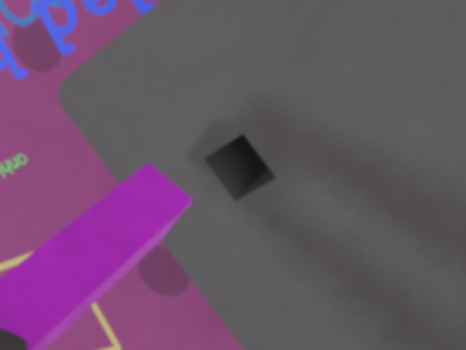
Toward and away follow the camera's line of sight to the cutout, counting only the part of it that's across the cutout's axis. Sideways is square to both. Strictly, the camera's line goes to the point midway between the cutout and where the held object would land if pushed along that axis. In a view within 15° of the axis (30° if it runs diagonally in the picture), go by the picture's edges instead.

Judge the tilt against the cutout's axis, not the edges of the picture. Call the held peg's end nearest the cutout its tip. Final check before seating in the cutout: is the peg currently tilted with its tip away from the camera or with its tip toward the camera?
It is tilted with its tip 9° away from the camera.
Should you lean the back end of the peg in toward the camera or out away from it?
away
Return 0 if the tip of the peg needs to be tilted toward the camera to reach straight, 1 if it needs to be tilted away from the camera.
0
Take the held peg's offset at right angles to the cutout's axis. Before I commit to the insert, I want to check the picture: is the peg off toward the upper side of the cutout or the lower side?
It's off toward the upper side in the picture.
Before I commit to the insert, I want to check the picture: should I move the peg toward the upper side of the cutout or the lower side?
Move it toward the lower side in the picture.
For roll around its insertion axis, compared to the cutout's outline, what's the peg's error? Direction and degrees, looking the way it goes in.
Counterclockwise 17°
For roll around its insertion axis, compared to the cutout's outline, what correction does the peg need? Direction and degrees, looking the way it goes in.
Clockwise 17°
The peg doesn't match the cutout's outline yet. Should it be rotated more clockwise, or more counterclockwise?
It should be rotated more clockwise.
